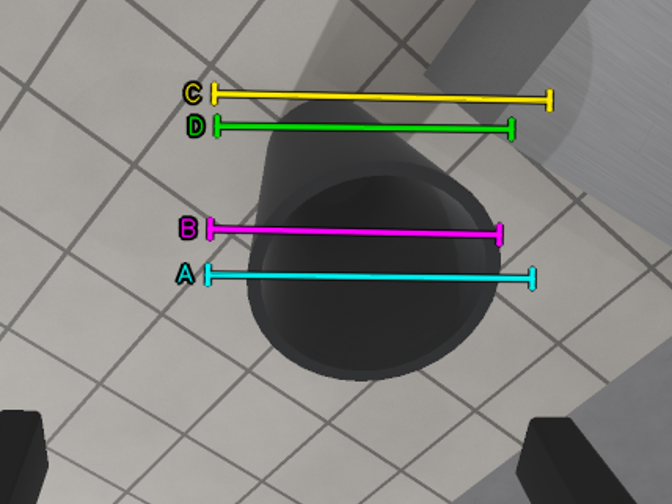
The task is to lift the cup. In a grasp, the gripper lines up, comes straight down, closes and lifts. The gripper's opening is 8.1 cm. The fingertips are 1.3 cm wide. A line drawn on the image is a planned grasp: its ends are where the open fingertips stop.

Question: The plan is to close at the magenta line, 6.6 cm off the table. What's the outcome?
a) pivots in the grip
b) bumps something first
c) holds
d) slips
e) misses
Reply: c
